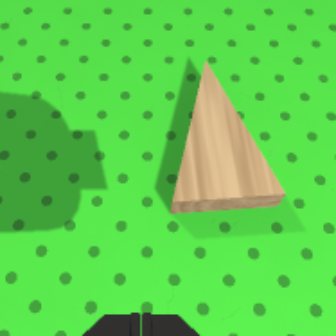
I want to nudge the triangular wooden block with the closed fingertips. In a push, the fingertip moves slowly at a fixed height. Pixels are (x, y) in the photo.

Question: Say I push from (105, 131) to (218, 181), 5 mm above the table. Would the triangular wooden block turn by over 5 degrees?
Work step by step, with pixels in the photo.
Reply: In the photo, it goes mostly right.
The center of mass is at (218, 154).
The push's line passes below the center of mass.
Pushing right, below the center of mass, turns it counterclockwise.
Answer: Yes.
